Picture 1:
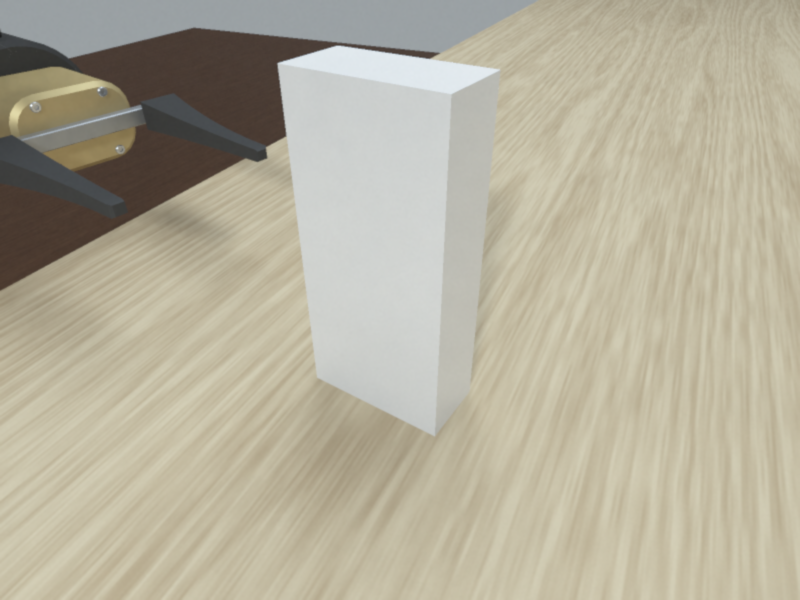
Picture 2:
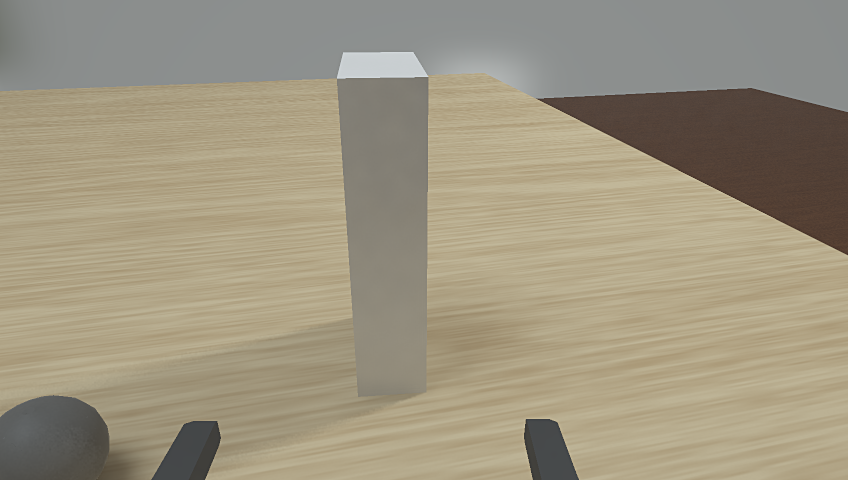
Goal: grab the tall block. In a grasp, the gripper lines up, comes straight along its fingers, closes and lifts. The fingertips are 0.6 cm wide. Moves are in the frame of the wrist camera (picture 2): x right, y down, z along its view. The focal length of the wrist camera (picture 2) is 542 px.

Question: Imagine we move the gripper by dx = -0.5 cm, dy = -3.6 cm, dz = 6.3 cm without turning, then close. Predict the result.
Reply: The fingers miss it, and close on air.

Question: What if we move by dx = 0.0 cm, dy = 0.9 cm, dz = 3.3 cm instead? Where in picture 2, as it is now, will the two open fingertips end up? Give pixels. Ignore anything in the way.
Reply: (264, 421) and (502, 419)
